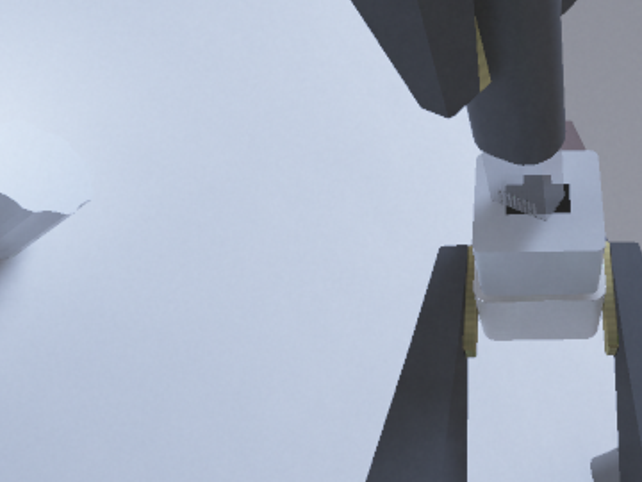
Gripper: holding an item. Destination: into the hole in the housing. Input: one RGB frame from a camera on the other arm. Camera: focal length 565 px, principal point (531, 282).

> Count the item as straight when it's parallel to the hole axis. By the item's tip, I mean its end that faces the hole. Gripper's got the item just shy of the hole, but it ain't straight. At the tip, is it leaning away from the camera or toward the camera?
Toward
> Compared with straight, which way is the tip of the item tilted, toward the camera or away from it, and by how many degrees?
Toward the camera, 3°
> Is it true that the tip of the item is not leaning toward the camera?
No
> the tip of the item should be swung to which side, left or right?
left
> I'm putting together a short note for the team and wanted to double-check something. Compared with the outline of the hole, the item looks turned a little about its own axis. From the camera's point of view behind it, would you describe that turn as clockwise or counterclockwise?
Clockwise
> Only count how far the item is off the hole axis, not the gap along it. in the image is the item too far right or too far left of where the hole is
too far left
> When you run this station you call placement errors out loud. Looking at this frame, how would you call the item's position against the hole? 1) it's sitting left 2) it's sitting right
1
